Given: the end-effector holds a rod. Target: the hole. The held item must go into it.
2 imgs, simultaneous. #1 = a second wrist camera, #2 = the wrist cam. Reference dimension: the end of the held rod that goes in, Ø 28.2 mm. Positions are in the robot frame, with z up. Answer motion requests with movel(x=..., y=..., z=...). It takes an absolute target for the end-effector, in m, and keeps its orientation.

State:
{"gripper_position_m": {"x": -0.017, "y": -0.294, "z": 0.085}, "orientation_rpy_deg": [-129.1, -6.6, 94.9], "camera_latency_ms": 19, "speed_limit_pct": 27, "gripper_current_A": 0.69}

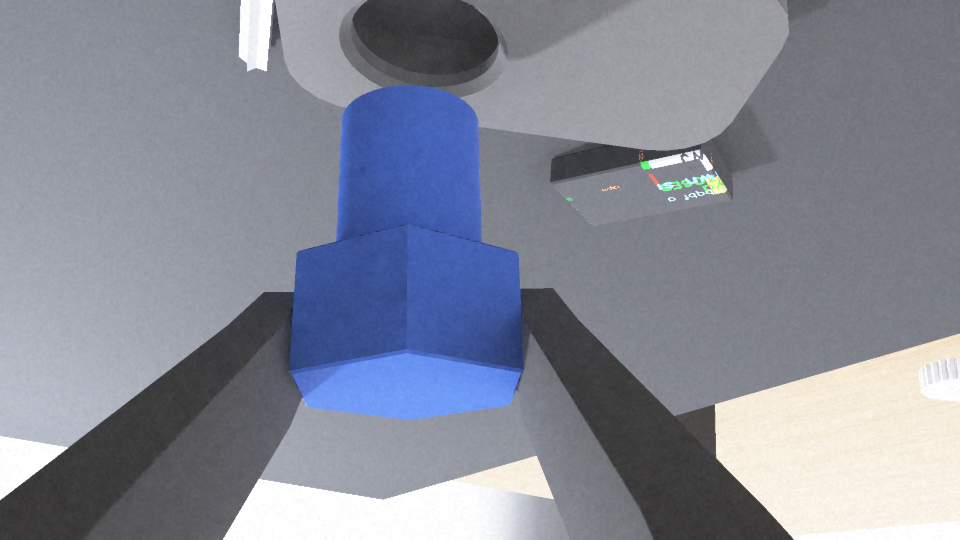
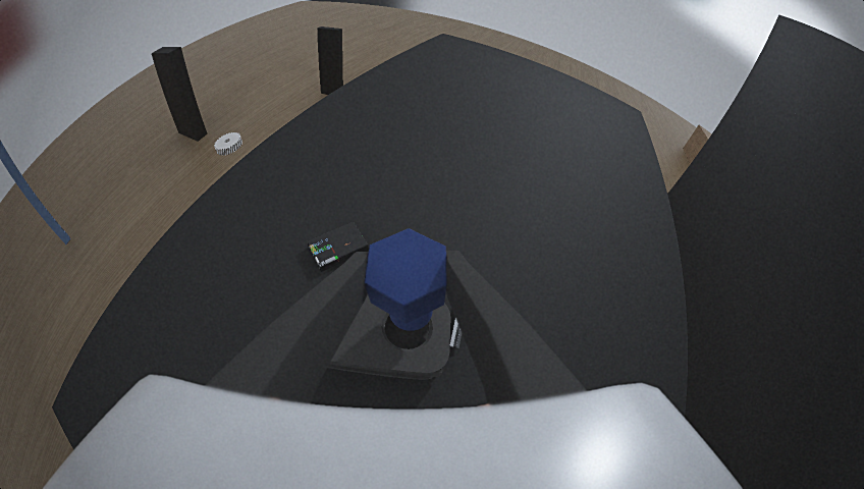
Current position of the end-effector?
{"x": -0.017, "y": -0.294, "z": 0.085}
